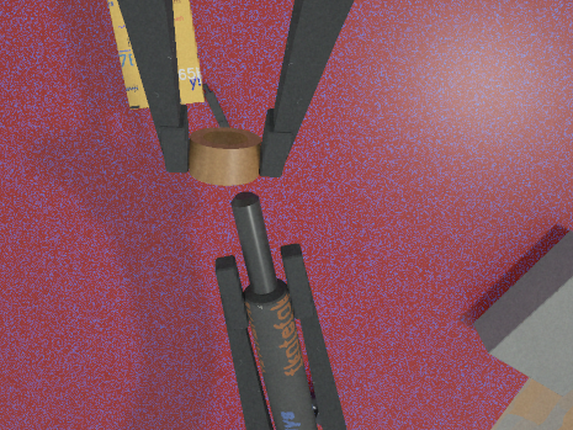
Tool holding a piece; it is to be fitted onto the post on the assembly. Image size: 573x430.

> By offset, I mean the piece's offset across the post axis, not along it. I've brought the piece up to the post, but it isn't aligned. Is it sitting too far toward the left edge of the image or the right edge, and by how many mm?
The left edge, 4 mm
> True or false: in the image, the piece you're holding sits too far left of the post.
True
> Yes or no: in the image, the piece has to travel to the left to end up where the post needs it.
No
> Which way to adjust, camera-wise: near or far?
Far.
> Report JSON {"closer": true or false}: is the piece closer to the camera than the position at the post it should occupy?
{"closer": true}
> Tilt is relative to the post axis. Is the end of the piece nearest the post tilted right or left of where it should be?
left
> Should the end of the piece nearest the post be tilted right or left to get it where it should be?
right
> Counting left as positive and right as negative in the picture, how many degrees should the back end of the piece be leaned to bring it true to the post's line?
15°
